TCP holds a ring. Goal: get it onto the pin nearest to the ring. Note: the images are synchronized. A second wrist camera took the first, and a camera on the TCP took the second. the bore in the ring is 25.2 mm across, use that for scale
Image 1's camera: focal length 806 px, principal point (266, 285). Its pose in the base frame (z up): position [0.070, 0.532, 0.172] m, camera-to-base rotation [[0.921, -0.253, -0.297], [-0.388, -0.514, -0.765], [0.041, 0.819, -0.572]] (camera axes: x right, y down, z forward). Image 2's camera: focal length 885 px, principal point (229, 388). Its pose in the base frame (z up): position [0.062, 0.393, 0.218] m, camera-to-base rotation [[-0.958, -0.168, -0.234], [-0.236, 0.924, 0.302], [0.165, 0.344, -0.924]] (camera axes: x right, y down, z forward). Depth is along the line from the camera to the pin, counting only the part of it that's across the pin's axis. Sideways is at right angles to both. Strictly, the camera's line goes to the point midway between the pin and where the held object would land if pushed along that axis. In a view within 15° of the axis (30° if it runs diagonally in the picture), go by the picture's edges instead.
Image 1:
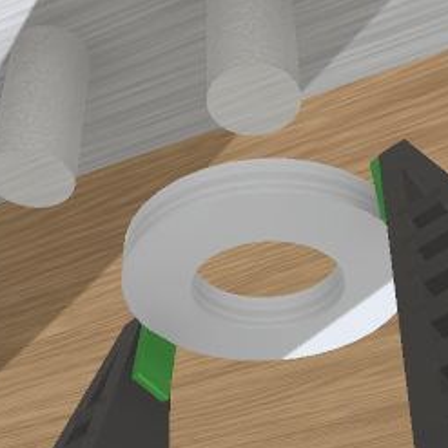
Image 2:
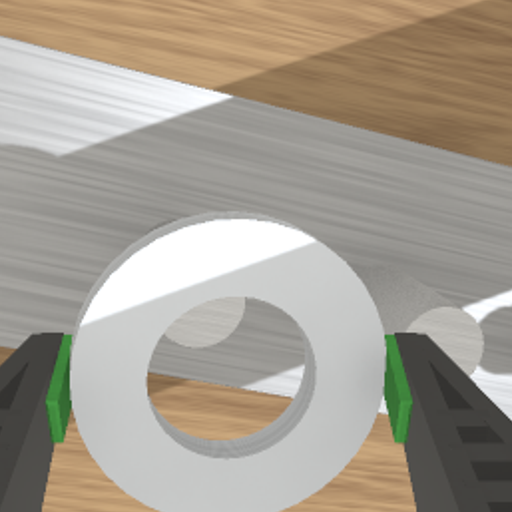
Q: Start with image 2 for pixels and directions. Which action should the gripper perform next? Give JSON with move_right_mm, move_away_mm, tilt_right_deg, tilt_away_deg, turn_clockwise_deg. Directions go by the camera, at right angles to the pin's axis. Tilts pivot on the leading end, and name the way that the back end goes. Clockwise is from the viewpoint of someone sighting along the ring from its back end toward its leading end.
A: {"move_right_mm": 0.9, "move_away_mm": 0.5, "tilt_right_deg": 0, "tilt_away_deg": 0, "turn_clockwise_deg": 0}
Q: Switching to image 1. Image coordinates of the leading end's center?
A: (266, 255)
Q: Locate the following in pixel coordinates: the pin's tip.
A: (254, 101)
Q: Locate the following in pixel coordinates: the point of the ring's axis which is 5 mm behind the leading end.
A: (267, 279)
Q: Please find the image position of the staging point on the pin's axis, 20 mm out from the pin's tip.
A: (257, 177)
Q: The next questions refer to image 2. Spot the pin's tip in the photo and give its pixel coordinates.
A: (198, 302)
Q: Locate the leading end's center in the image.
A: (225, 365)
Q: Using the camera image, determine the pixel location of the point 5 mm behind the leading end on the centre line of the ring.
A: (230, 376)
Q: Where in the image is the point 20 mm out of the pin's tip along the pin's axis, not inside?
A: (213, 331)
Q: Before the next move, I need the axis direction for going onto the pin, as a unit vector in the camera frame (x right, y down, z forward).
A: [-0.16, -0.34, 0.92]
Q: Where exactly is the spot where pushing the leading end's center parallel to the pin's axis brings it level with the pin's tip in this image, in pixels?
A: (193, 301)
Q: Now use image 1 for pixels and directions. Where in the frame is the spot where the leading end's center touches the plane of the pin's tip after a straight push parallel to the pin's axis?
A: (258, 99)
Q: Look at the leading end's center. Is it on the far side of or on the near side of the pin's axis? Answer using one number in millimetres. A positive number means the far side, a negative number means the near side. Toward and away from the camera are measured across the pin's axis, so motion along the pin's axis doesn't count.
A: -0.5
